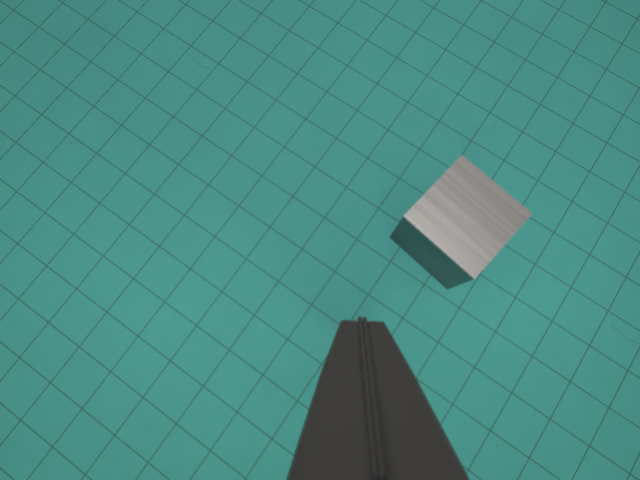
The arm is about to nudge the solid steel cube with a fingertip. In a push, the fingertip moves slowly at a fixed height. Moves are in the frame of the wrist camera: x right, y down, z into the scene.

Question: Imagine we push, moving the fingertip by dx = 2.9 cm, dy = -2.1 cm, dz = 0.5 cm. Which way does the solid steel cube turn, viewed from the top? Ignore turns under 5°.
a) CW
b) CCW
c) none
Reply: b
